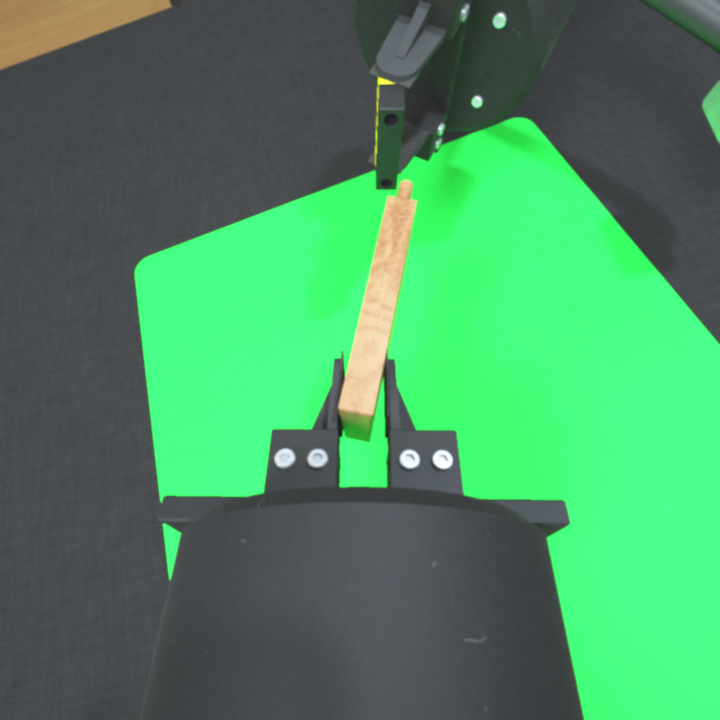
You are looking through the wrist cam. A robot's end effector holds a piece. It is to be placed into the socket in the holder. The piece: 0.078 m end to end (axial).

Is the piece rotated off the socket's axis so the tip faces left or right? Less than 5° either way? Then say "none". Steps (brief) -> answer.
Tip at (402, 214)
50 mm back along its center line: (374, 343)
If it were straight, that would be at (405, 347)
The difference has a component of 31.0 px left
At about 3.18 px/mm, that's 31.0 / 3.18 = 9.7 mm
Its tail end leans asin(9.7 / 50) = 11° that way, so its tip points right
Answer: right
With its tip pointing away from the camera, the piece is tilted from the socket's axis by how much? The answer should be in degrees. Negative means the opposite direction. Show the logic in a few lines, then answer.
If it were straight, the piece would be seen about 53° from end-on
It's seen about 52° from end-on
Its tail end leans 53 - 52 = 1° toward the camera, so its tip points away from the camera
Answer: 1
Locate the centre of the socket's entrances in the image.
(388, 154)
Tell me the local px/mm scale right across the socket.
2.7
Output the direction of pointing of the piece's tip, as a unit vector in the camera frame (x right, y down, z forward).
[0.21, -0.92, 0.33]
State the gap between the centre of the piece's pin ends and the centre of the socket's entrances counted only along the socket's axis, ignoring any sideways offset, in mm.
27.2 mm
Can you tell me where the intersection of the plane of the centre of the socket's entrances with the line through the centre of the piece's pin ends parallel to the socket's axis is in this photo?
(401, 153)
